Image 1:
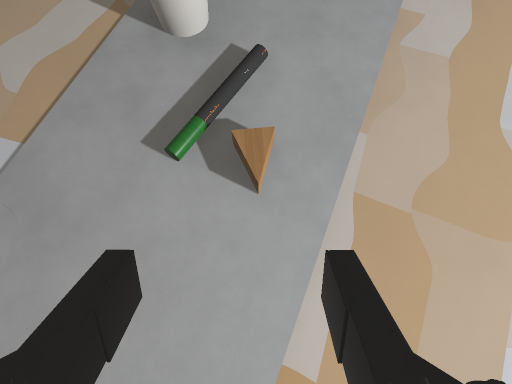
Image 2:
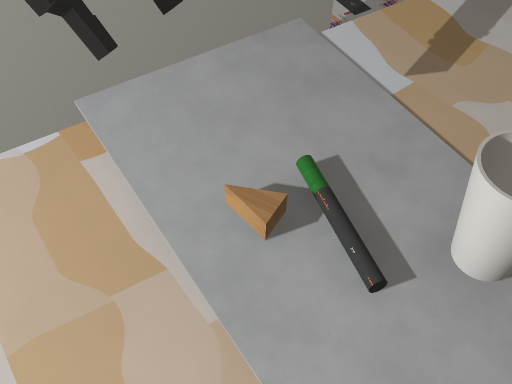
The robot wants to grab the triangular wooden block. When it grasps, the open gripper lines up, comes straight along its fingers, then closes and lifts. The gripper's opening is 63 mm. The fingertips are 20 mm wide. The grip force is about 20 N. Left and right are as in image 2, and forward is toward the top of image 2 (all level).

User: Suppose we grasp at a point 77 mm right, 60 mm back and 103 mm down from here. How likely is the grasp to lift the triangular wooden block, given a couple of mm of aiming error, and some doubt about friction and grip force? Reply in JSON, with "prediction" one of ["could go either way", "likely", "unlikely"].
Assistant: {"prediction": "unlikely"}
